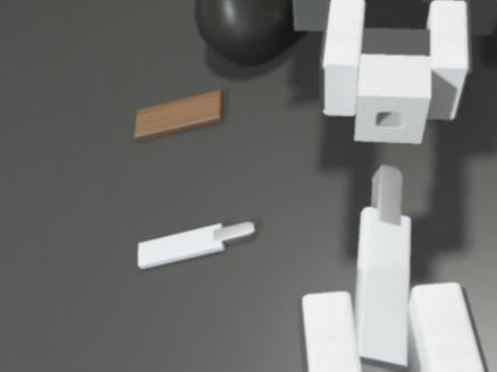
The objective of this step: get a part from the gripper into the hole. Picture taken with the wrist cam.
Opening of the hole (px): (390, 120)
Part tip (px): (388, 170)
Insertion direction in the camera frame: [0.12, -0.89, 0.44]
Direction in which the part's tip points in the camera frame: [0.12, -0.89, 0.44]
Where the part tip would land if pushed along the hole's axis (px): (391, 106)
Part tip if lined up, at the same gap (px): (387, 183)

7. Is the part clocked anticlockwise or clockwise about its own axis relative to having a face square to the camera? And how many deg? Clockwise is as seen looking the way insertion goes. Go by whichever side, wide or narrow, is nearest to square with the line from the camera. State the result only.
Clockwise, 21.8°

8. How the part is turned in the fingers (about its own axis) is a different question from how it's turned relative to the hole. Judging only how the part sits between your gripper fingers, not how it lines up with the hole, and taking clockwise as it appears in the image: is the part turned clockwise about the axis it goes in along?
Yes

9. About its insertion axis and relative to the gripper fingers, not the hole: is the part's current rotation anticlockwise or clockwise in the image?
clockwise

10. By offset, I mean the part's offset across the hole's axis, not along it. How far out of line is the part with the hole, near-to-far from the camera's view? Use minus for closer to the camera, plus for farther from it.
-4.5 mm

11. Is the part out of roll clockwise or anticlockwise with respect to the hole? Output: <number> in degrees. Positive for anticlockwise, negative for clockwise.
-18.0

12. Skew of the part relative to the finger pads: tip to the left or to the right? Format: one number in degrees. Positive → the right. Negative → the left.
10.3
